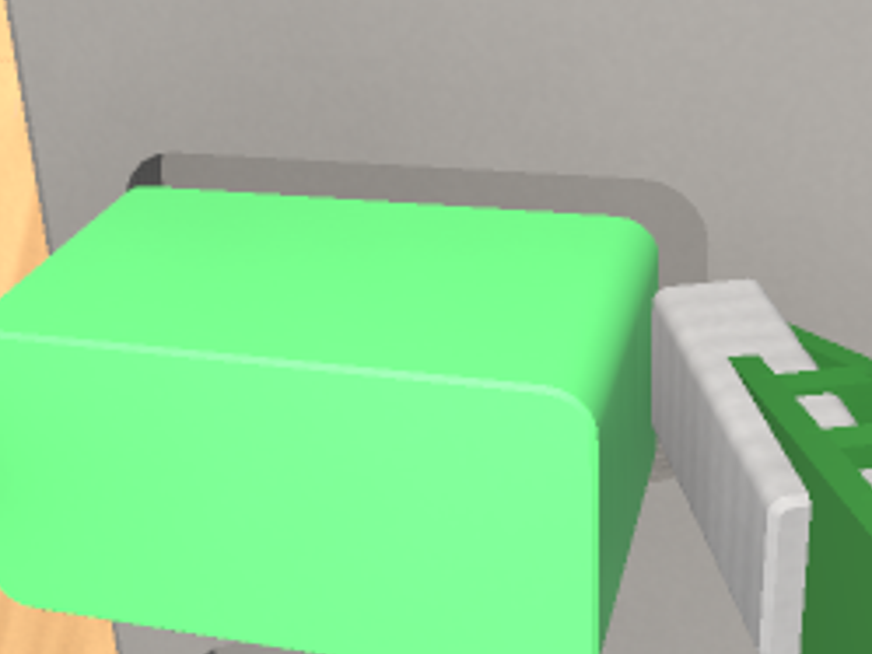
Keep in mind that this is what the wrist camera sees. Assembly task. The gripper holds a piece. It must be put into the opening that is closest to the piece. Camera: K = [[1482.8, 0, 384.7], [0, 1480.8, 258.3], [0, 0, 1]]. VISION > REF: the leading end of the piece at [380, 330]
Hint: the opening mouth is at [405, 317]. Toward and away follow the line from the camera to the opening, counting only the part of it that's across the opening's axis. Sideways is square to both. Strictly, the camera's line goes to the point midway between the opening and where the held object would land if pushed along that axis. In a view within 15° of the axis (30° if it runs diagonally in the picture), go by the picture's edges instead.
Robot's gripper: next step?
It's lined up and straight, so guide it straight in.
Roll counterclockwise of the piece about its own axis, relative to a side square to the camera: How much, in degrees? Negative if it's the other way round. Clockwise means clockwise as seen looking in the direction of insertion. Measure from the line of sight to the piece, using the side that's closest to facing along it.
33
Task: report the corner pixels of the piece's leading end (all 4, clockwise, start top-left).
[113, 182], [660, 217], [655, 482], [149, 423]
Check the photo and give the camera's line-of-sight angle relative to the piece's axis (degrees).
33
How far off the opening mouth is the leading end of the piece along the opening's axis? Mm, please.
2.8 mm
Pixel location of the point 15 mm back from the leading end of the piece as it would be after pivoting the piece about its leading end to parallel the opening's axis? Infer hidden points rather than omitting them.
[315, 428]
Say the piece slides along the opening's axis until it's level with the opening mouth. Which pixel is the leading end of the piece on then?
[391, 314]
